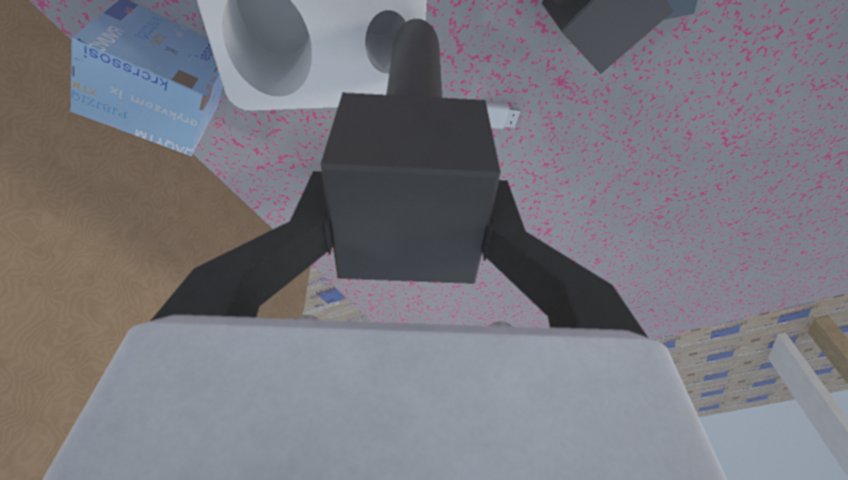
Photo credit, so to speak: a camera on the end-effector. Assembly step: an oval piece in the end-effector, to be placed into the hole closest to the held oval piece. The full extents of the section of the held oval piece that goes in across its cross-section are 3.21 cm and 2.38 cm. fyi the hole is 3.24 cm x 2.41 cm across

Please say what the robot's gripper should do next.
Swing the oval piece's rear end 9° to the right and 5° further from the camera, pivoting on its tip. Move the oval piece 12.0 mm to the left and 4.6 mm nearer to the camera. Then guide it straight in.
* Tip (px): (416,52)
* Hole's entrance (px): (388,43)
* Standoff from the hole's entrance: 10.2 mm
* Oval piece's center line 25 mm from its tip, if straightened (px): (424,75)
